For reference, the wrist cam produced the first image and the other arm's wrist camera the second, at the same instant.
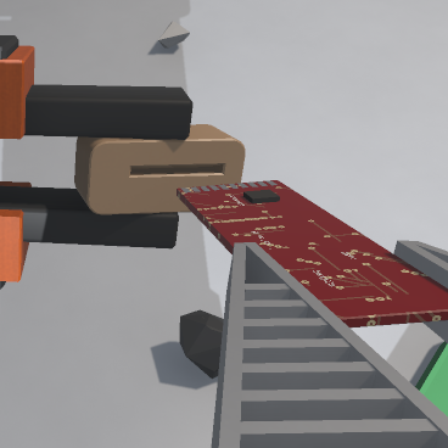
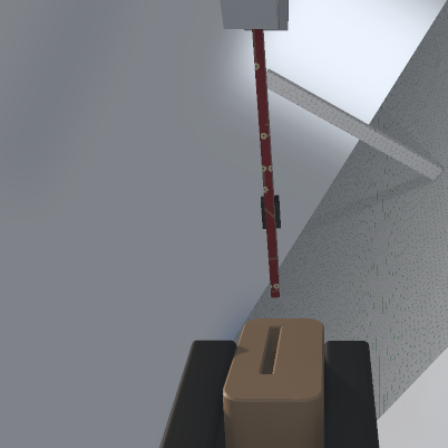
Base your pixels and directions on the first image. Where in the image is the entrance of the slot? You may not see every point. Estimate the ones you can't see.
(177, 170)
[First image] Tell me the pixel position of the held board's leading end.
(226, 187)
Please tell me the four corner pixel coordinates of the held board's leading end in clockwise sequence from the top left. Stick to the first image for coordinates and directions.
(176, 188), (277, 179), (276, 186), (176, 195)
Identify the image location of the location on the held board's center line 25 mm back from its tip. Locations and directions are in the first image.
(270, 223)
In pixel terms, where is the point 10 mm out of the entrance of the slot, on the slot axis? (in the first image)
(192, 182)
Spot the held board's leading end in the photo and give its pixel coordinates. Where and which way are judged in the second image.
(275, 276)
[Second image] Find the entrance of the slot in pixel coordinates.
(271, 347)
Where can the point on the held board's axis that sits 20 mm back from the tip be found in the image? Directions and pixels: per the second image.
(268, 178)
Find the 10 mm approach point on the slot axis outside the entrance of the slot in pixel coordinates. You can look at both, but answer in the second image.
(270, 300)
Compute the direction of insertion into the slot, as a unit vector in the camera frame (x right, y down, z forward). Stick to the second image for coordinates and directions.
[0.00, 0.95, 0.32]
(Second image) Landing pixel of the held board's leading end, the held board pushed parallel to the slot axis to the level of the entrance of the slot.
(276, 334)
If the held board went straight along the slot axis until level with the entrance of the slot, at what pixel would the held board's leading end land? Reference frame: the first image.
(204, 171)
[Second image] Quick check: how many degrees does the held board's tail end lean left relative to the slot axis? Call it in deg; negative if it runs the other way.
2
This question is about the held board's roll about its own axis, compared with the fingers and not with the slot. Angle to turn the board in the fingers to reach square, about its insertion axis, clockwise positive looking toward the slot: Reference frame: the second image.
+5°
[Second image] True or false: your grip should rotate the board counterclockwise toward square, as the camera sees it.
False
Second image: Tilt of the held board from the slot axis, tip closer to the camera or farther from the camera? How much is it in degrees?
4 degrees farther
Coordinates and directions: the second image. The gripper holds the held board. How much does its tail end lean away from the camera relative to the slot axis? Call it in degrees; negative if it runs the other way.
-4
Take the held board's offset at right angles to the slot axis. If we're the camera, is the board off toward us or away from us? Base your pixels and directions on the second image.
away from us
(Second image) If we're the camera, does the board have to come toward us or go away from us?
toward us
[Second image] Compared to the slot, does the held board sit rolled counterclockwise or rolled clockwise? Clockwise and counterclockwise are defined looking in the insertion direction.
counterclockwise
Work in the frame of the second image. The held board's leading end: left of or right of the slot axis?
right
